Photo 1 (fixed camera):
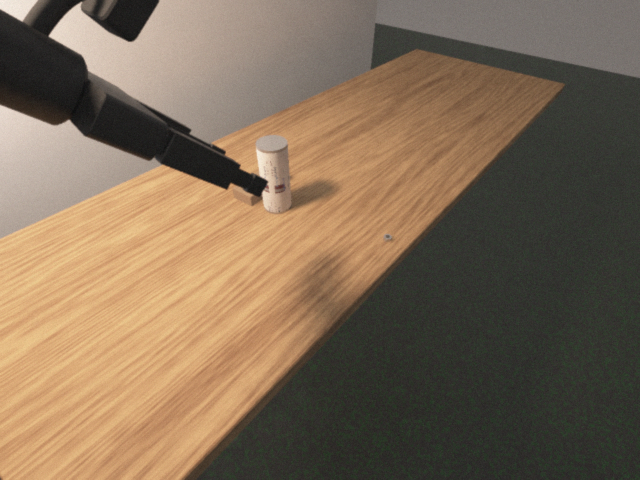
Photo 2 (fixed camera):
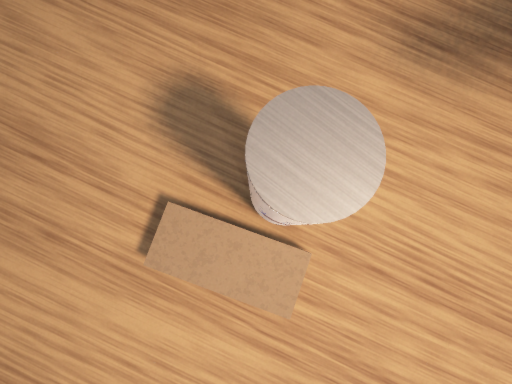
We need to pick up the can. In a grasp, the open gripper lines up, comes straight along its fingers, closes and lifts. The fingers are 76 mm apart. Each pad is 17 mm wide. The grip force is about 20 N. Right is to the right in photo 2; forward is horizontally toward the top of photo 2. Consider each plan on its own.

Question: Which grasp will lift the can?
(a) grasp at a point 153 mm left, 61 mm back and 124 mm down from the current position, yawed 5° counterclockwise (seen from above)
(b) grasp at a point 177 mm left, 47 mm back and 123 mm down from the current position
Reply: (b)

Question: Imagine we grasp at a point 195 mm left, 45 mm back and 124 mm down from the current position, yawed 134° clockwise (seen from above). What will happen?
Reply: It's held firmly, and lifts cleanly.

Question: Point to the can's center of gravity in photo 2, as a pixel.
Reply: [293, 179]

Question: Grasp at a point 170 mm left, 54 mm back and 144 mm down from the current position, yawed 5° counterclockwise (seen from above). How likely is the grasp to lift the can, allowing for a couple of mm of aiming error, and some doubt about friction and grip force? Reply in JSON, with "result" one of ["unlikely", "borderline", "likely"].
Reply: {"result": "borderline"}

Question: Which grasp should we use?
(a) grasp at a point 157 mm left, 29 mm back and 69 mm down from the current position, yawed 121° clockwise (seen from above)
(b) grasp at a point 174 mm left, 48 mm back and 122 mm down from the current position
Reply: (b)

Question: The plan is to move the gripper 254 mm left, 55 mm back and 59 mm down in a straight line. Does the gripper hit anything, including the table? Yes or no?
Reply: No

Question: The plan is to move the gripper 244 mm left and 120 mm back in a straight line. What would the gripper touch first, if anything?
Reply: Nothing

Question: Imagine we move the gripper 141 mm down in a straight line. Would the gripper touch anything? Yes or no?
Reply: No
